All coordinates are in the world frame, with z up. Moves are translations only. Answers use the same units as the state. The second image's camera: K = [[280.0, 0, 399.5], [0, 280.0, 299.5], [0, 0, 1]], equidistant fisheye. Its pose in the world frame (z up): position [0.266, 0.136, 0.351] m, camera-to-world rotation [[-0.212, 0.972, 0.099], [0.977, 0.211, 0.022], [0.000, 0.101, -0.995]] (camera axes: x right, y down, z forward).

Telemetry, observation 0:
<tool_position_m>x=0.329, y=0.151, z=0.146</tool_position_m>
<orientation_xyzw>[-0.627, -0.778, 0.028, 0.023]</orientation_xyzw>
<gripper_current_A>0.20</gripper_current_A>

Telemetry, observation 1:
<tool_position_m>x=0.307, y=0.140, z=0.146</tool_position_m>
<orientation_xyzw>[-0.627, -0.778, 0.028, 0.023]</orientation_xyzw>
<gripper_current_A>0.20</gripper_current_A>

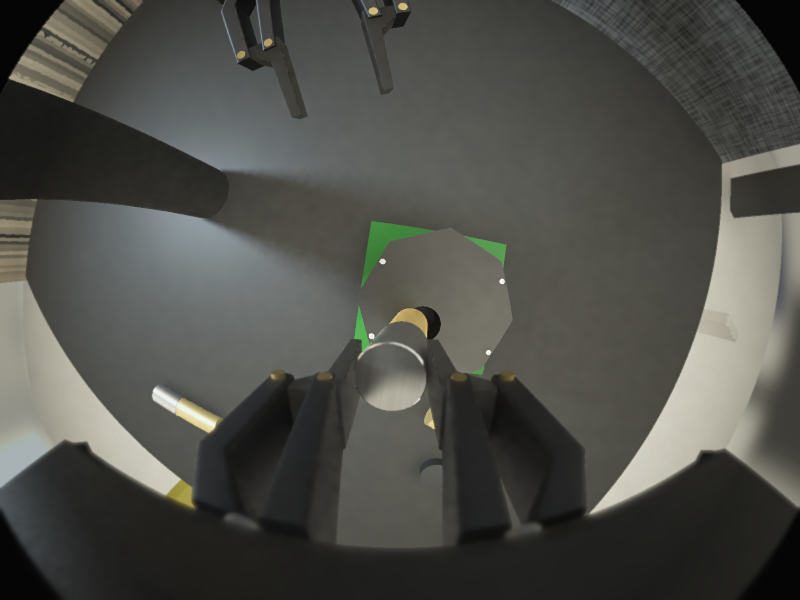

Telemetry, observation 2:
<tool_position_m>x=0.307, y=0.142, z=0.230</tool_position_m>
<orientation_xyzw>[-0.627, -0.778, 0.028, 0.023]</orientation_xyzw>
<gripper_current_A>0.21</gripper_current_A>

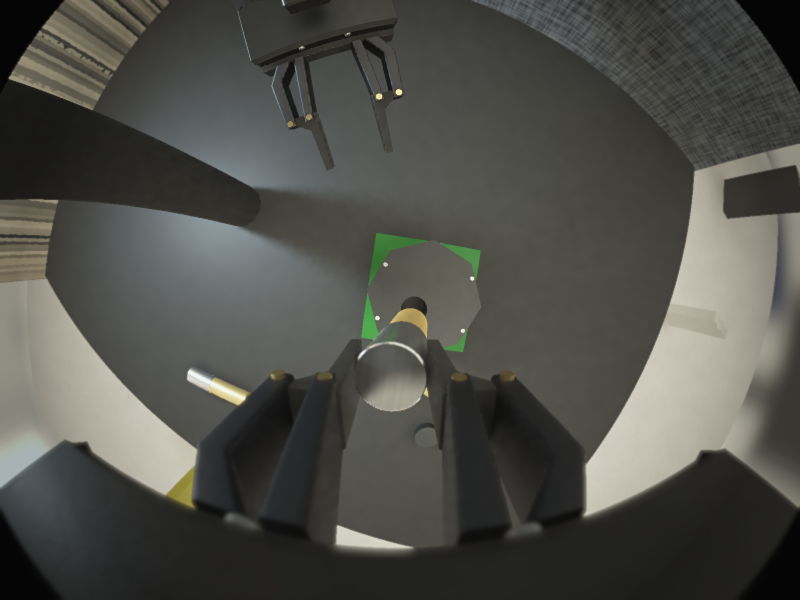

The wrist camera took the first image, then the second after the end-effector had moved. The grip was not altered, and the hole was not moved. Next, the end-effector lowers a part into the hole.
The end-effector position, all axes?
x=0.307, y=0.142, z=0.230
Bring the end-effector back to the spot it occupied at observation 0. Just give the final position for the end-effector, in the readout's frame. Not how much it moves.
x=0.329, y=0.151, z=0.146
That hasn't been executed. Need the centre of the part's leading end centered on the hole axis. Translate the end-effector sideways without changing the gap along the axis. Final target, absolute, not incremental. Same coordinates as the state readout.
x=0.305, y=0.149, z=0.230
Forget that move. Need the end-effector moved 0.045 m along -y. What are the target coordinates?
x=0.307, y=0.097, z=0.230
